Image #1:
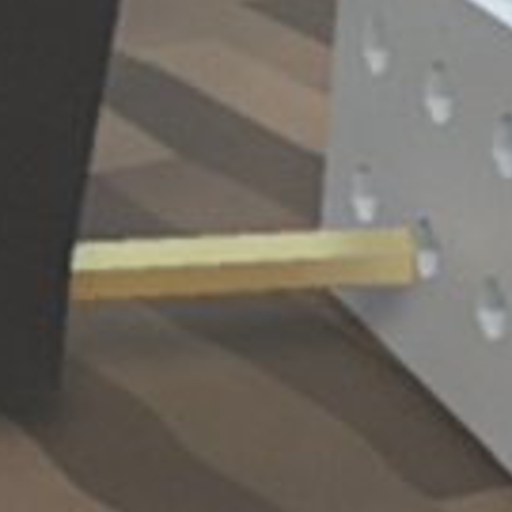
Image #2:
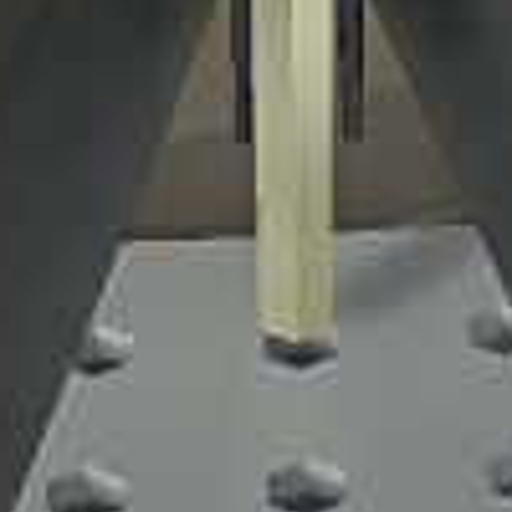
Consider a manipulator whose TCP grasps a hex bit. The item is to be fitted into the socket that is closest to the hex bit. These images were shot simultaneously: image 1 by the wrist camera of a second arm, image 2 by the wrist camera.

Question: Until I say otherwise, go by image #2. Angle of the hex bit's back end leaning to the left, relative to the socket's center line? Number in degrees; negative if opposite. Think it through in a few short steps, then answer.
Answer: Tip at (295, 319)
30 mm back along its center line: (291, 31)
If it were straight, that would be at (279, 26)
The difference has a component of 12.5 px to the right
At about 13.16 px/mm, that's 12.5 / 13.16 = 0.9 mm
Its back end leans asin(0.9 / 30) = 2° that way, so its tip points to the left
=> -2

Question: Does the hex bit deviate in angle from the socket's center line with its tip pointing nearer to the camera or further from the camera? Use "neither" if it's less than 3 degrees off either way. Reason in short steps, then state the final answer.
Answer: Tip at (295, 319)
30 mm back along its center line: (291, 31)
If it were straight, that would be at (279, 26)
The difference has a component of 5.5 px nearer to the camera
At about 7.08 px/mm, that's 5.5 / 7.08 = 0.8 mm
Its back end leans asin(0.8 / 30) = 2° that way, so its tip points further from the camera
=> neither
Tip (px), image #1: (407, 256)
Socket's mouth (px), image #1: (424, 248)
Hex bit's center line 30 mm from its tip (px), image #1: (143, 270)
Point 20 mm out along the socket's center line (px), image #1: (253, 264)
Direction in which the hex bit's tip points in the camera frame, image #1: [0.96, -0.06, 0.28]
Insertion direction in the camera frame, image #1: [0.95, -0.09, 0.29]
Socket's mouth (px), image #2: (299, 343)
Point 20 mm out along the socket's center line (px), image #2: (289, 156)
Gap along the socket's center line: 2.1 mm
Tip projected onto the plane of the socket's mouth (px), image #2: (296, 338)
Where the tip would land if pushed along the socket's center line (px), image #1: (425, 254)
